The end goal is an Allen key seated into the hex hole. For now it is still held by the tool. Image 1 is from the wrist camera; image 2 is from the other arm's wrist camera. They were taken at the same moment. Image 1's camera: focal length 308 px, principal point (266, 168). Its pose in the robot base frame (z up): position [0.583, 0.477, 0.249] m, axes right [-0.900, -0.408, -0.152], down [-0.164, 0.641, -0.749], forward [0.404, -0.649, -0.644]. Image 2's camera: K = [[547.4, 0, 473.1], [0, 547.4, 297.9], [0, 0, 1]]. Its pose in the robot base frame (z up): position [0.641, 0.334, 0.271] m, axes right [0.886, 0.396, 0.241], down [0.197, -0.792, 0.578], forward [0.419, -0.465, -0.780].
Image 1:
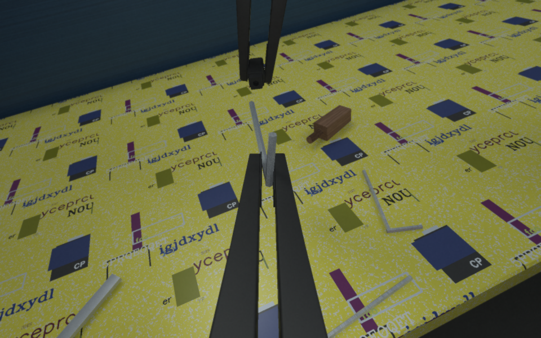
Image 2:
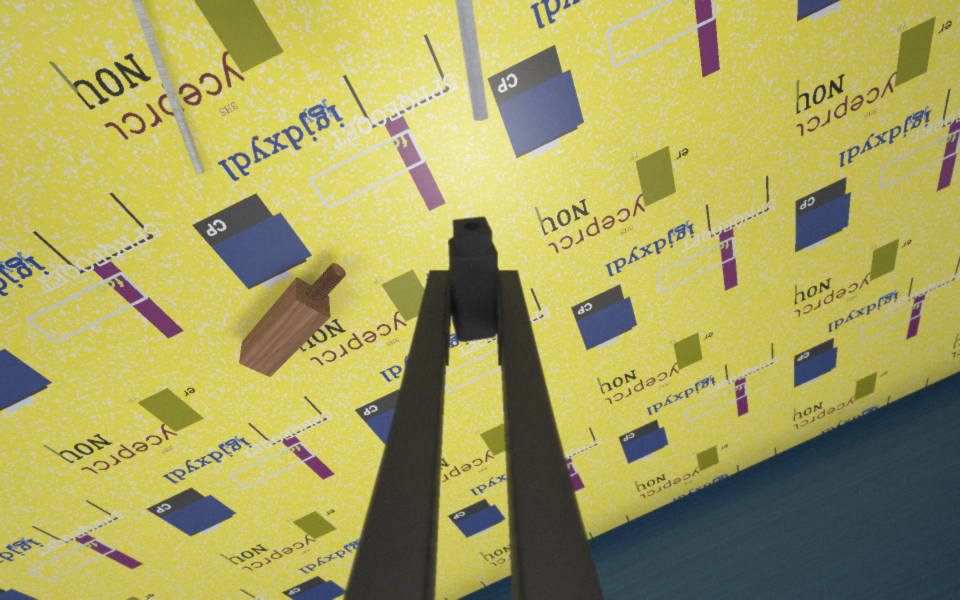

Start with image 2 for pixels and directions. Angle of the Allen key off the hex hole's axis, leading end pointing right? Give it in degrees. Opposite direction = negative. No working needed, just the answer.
8
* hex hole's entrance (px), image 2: (472, 226)
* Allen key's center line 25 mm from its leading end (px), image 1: (255, 121)
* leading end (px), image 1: (251, 103)
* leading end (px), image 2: (481, 118)
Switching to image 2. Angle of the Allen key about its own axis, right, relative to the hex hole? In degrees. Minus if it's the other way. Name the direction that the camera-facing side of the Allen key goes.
-10
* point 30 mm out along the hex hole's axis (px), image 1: (255, 102)
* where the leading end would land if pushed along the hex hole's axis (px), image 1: (252, 85)
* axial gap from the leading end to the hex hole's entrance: 29 mm
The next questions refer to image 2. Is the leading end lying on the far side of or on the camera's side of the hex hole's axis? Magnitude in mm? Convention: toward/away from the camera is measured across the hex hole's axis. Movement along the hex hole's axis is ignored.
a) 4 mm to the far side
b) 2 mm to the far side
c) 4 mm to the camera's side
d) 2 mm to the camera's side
b
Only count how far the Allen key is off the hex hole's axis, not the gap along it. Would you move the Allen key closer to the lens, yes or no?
Yes
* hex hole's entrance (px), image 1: (255, 83)
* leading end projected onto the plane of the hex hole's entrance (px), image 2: (481, 223)
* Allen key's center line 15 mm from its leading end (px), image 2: (471, 54)
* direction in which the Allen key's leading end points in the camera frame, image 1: [-0.15, -0.64, 0.75]
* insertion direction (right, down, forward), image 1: [-0.01, -0.66, 0.75]
